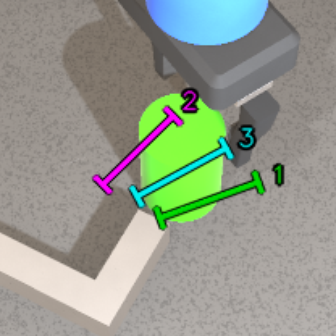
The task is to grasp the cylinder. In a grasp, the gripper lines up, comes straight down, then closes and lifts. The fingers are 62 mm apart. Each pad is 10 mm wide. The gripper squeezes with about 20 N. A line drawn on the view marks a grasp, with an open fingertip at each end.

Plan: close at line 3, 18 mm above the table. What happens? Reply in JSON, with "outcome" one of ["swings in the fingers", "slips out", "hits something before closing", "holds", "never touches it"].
{"outcome": "holds"}
